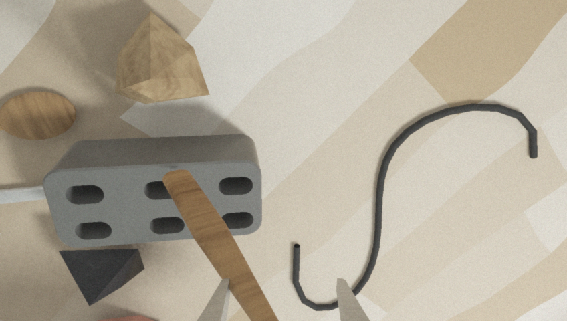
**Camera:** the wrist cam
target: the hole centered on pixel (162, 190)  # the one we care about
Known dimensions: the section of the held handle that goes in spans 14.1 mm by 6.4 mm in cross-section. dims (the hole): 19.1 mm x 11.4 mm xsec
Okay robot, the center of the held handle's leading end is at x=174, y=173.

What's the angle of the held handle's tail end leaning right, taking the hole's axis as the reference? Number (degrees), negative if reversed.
+19.3
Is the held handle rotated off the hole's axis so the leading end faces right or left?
left
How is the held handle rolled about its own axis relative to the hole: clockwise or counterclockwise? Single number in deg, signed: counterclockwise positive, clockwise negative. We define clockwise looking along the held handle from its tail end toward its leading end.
+1.0
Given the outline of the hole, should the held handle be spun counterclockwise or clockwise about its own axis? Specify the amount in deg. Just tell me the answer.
1.0° clockwise
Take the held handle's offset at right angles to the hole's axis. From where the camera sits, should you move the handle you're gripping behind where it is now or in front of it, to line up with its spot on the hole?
Behind
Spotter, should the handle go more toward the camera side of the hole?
No
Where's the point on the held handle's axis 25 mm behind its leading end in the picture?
x=188, y=196
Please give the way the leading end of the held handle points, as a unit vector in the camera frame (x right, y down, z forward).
[-0.48, -0.39, 0.79]
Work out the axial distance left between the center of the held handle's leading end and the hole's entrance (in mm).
5.4
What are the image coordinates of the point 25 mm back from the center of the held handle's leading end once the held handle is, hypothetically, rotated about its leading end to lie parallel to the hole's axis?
x=168, y=198
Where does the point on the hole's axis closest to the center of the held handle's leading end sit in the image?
x=161, y=195
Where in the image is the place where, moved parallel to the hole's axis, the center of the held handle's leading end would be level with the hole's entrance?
x=175, y=169
